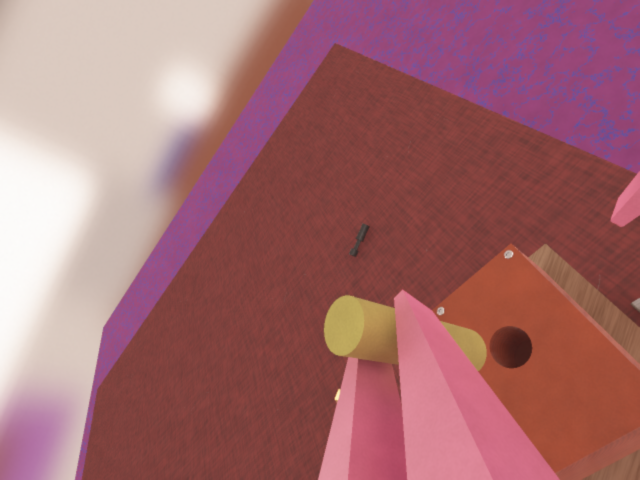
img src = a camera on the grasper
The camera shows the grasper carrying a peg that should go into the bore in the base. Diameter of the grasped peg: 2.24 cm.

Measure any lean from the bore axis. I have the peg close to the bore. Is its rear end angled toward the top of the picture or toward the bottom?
Bottom
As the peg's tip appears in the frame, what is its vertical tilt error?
Tip tilted up
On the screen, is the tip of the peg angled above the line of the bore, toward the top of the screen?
Yes
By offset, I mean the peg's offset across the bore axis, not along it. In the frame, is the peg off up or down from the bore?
down
